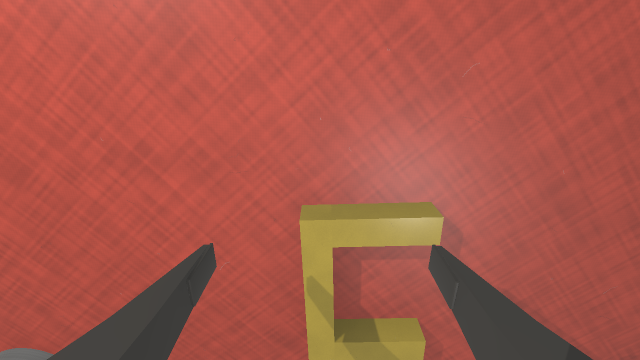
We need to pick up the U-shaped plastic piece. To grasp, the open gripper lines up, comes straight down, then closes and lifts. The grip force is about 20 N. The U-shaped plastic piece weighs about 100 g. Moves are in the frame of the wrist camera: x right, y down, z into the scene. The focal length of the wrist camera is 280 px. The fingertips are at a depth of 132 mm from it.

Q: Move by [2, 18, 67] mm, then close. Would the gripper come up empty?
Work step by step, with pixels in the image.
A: Open fingertips: [253, 254] and [396, 255]
Their height above the table: 8 mm
Way in: clear.
The fingers overlap it by 14 mm from their tips.
Width at the pads: 19 mm
Once gripped, the pads press on it head-on.
Weight: about 100 g
Center of mass: [350, 287], 35 mm horizontally from the middle of where it's gripped
The pads can hold that.
Answer: No.

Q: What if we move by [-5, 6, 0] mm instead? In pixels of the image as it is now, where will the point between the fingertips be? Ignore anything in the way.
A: [311, 268]

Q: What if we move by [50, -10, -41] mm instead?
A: [476, 259]

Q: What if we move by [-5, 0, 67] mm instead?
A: [314, 230]

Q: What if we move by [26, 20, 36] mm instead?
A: [364, 272]

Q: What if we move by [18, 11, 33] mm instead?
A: [352, 259]

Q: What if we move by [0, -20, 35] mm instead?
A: [321, 205]

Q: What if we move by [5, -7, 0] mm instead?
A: [332, 240]

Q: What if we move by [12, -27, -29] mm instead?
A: [354, 202]
